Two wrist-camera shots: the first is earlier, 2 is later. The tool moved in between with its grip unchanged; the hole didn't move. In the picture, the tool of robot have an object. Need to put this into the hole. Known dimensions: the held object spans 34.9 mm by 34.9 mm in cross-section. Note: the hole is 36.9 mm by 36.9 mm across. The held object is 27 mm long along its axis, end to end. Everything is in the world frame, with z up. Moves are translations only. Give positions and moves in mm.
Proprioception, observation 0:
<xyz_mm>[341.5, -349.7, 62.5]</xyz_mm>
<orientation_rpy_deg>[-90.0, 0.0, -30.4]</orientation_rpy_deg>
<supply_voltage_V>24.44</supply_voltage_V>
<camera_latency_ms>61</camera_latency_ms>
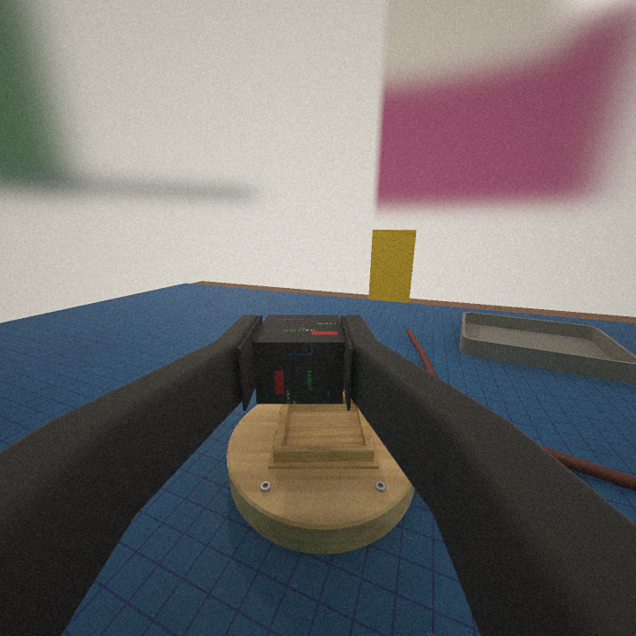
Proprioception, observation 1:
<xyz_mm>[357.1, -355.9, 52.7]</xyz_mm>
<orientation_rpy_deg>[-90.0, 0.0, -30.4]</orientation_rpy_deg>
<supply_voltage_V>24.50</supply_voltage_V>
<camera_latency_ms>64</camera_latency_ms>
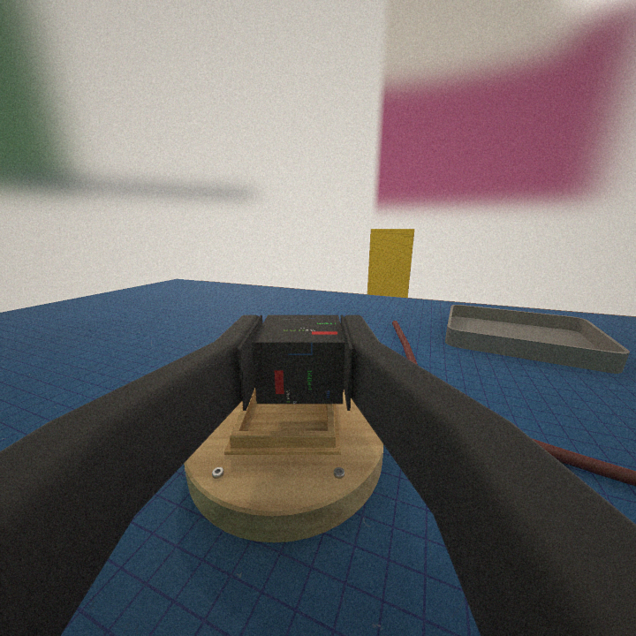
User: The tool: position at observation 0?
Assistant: [341.5, -349.7, 62.5]
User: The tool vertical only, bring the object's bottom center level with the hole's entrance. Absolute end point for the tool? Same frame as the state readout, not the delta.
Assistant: [357.1, -355.9, 40.7]
